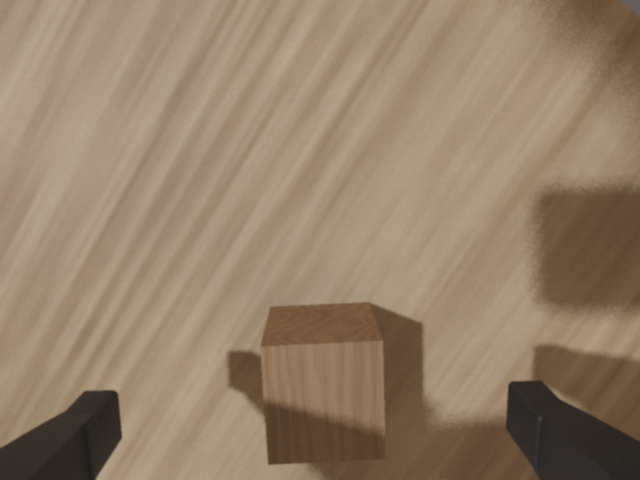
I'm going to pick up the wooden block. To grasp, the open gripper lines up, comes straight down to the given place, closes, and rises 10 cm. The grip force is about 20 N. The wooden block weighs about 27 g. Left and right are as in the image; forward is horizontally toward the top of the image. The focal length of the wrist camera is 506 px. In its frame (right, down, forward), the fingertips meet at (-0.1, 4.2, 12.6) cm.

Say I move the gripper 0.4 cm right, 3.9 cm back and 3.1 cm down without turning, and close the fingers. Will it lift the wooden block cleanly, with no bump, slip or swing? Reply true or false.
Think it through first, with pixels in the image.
Open fingertips: (177, 475) and (473, 468)
Their height above the table: 2.2 cm
Way in: clear.
Between the pads: nothing. They close 0.7 cm to the side of it.
Answer: false

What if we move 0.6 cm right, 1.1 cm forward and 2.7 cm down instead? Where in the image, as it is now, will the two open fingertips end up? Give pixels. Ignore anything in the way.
(171, 332) and (493, 325)

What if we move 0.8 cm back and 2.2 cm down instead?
(150, 400) and (475, 392)

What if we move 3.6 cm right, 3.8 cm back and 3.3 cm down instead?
(276, 469) and (567, 461)
